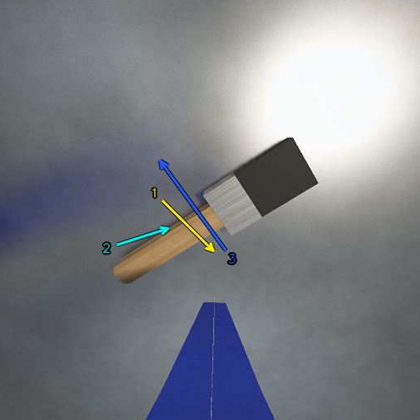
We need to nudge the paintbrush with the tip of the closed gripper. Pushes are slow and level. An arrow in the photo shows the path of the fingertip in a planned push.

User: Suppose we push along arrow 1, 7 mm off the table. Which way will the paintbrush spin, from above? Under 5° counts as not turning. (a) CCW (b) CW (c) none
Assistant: a
